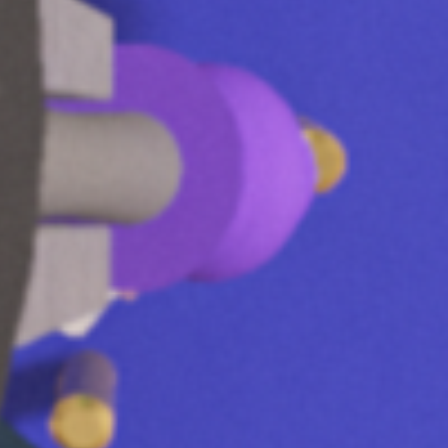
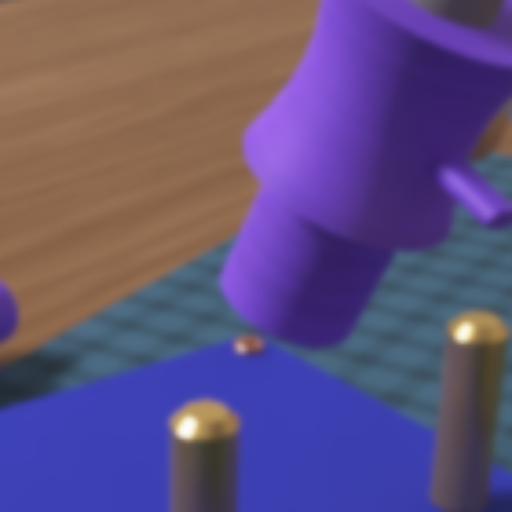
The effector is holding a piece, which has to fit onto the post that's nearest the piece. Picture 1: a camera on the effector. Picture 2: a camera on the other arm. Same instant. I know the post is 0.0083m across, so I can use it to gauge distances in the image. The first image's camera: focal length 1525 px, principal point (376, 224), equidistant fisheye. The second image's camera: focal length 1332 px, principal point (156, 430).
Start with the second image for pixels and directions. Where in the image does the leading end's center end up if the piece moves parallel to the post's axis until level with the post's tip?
(281, 420)
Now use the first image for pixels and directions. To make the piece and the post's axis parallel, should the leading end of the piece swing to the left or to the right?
left
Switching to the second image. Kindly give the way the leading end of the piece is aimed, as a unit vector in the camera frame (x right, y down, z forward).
[-0.33, 0.71, 0.63]
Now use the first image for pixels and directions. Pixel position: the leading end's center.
(251, 175)
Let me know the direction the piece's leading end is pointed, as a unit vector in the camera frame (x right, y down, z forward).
[0.23, -0.01, 0.97]
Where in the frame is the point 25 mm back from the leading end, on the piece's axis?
(173, 170)
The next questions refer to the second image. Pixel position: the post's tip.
(205, 411)
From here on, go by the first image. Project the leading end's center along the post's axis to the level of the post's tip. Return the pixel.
(242, 162)
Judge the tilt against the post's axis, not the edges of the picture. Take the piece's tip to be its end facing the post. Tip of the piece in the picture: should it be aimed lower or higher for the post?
higher
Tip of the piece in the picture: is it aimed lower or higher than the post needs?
lower
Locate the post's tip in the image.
(314, 162)
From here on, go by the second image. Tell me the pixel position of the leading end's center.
(286, 302)
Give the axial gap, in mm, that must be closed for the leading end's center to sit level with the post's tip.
14.7 mm
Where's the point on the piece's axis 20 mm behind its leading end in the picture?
(364, 151)
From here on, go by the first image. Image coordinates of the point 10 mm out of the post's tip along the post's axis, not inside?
(323, 171)
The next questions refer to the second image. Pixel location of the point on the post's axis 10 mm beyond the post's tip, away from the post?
(206, 333)
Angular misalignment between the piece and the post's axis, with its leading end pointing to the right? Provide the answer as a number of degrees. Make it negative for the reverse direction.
-21
